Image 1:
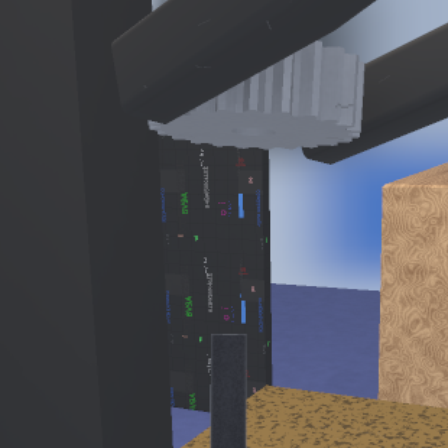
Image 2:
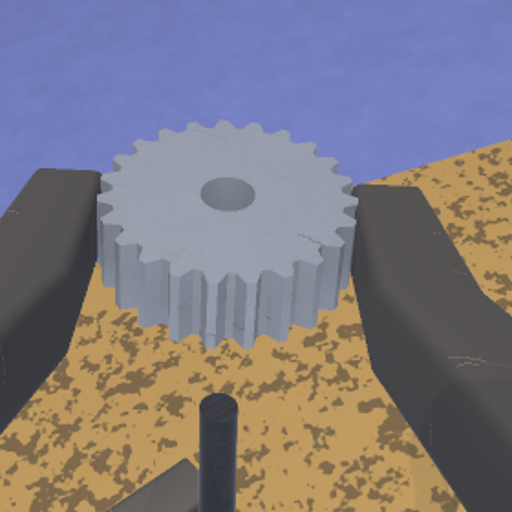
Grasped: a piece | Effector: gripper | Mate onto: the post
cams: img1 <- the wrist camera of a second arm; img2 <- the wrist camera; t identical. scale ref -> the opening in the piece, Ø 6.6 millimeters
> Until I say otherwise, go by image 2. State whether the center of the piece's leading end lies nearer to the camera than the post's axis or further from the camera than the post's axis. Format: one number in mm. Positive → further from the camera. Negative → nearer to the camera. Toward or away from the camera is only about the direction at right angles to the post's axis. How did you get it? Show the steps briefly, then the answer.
Image 2: leading end at [224, 256], post at [218, 407]
Image 1: leading end at [253, 131], post at [228, 334]
Let g be the gap along the axis, d the offset away from image 2's camera, and s the offset to the right in image 2
s ≈ 0.5 mm
In image 2 it looks 17.7 mm out along the axis: 0.7 g + 0.72 d = 17.7
In image 1 it looks 29.8 mm out along the axis: 1.0 g + 0.03 d + 0.03 s = 29.8
Solving: g = 29.9 mm, d = -4.5 mm
Answer: -4.5
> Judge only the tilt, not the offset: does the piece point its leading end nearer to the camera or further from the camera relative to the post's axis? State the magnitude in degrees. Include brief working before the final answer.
If it were straight, the piece would be seen about 51° from end-on
It's seen about 49° from end-on
Its back end leans 51 - 49 = 2° nearer to the camera, so its leading end points further from the camera
Answer: further, 2°
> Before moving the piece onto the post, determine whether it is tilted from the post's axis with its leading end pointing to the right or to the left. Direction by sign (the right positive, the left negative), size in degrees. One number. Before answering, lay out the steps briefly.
Leading end at [224, 256]
10 mm back along its center line: [227, 191]
If it were straight, that would be at [226, 189]
The difference has a component of 1.9 px to the right
At about 8.38 px/mm, that's 1.9 / 8.38 = 0.2 mm
Its back end leans asin(0.2 / 10) = 1° that way, so its leading end points to the left
Answer: -1
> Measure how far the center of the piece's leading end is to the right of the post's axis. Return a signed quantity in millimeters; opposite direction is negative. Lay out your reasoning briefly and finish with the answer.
Leading end at [224, 256], post at [218, 407]
Gap along the axis ≈ 30.0 mm
Pushed straight on, it lands at [221, 431]
Its miss has a component of 3.4 px to the right
Scale that way ≈ 7.25 px/mm
Offset = 3.4 / 7.25 = 0.5 mm
Answer: 0.5
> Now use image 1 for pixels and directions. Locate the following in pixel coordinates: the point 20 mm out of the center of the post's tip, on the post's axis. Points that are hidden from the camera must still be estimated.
[229, 201]
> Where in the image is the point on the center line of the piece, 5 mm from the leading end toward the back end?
[255, 97]
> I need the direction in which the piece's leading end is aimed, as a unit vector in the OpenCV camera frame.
[-0.05, 1.00, 0.06]
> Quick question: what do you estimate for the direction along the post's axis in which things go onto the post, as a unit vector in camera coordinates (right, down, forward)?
[0.00, 1.00, 0.05]
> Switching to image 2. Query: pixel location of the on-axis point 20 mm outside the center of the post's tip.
[220, 295]
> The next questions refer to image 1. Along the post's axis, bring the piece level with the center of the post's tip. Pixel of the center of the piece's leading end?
[252, 334]
